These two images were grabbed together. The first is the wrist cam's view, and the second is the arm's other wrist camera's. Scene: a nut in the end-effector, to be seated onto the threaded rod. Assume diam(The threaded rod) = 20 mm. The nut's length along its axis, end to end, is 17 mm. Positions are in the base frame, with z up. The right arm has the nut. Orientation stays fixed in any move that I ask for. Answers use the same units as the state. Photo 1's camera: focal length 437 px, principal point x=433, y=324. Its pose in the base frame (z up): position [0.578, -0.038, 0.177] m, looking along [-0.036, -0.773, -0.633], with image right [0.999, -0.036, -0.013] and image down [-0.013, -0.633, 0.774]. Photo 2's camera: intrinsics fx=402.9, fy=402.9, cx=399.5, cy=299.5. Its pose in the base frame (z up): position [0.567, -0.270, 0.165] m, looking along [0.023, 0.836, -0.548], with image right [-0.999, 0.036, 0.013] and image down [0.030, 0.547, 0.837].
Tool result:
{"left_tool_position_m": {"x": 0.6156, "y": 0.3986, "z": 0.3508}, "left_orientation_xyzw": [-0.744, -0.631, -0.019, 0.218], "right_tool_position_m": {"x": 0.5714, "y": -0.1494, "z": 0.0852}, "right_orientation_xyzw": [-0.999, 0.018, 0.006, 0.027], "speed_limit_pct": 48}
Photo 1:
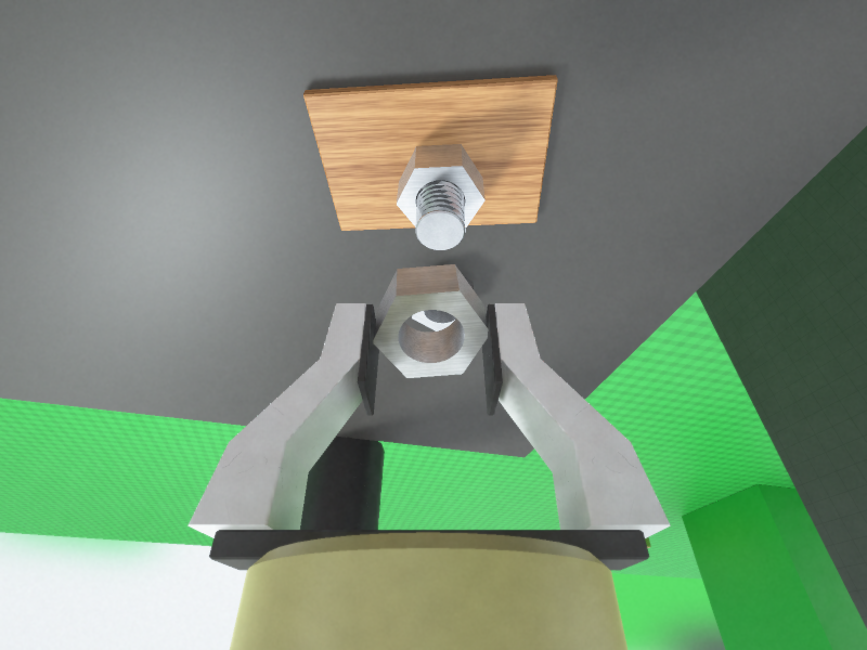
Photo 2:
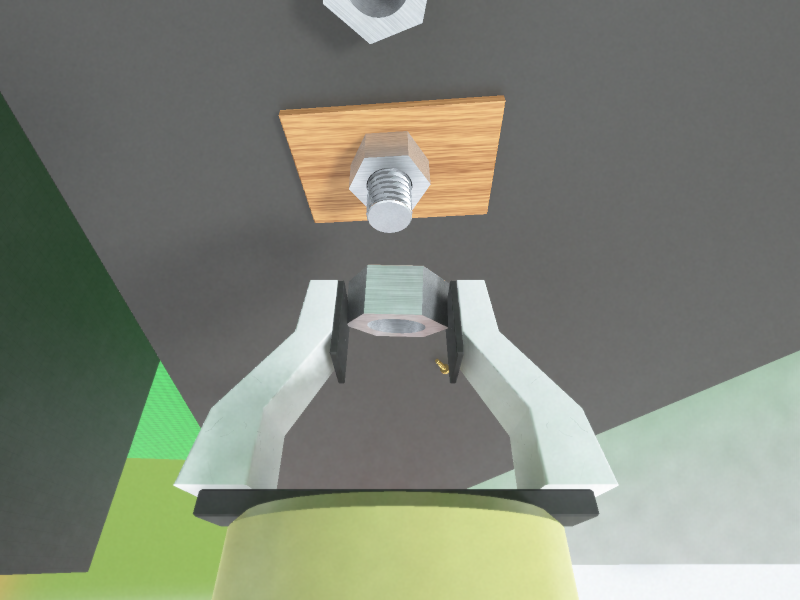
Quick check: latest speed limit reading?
48%
